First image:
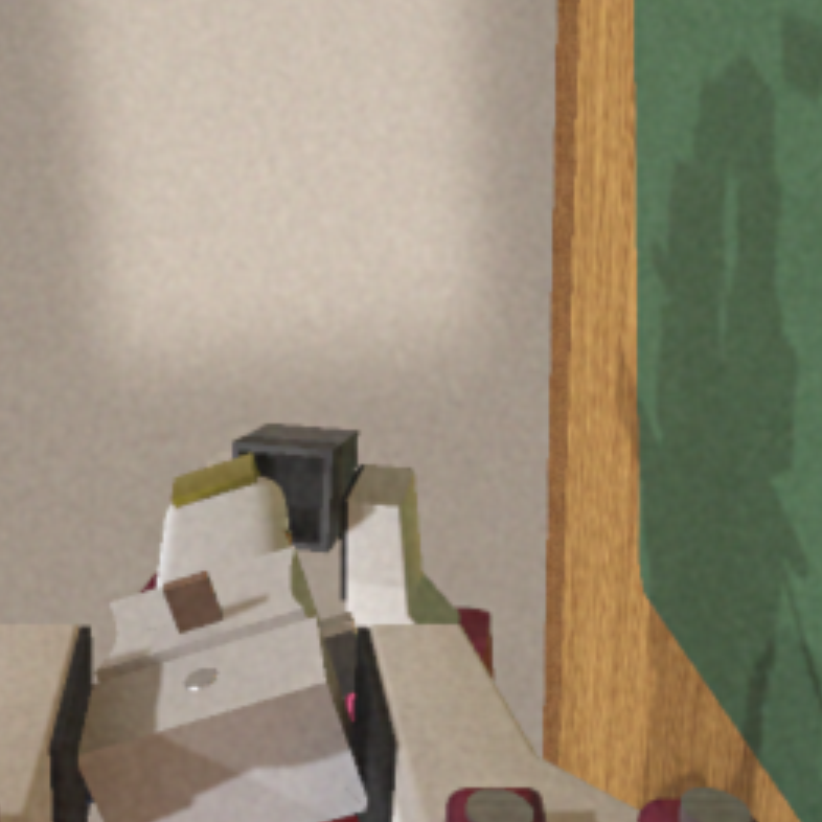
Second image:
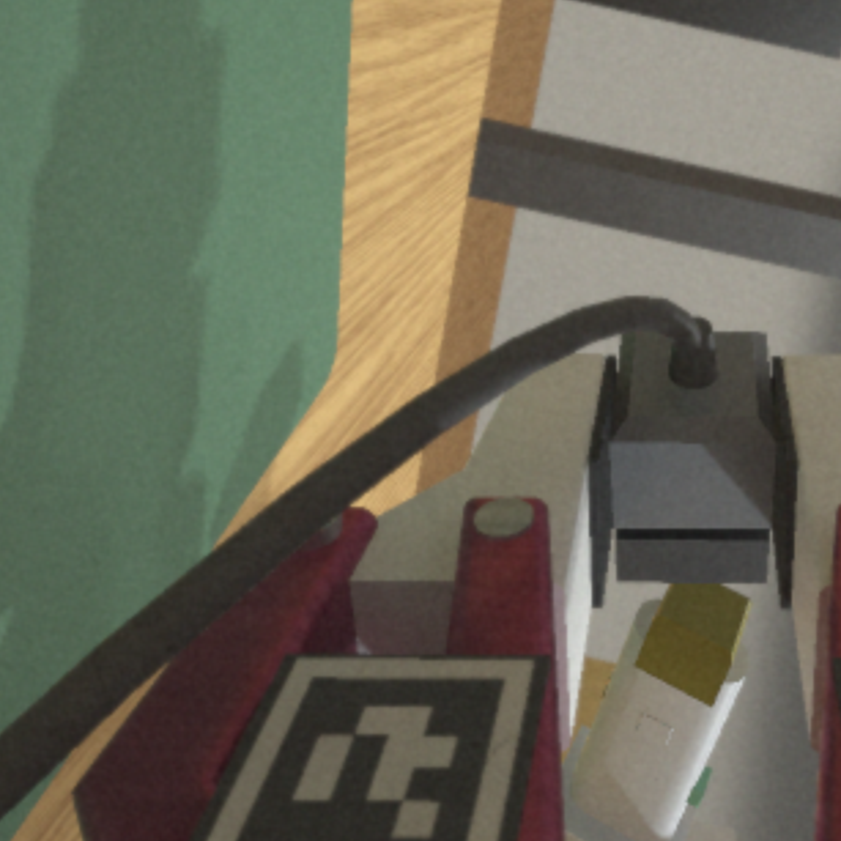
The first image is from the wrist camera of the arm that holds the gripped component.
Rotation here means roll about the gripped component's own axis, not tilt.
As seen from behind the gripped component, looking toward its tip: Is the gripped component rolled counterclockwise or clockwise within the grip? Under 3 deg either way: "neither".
counterclockwise

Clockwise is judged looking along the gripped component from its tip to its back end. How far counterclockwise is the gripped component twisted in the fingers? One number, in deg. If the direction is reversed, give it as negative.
-19

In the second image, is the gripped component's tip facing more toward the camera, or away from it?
toward

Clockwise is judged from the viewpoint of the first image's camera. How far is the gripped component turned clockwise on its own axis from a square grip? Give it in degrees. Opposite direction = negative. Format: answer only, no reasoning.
-19

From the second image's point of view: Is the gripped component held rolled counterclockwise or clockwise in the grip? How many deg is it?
19 deg clockwise
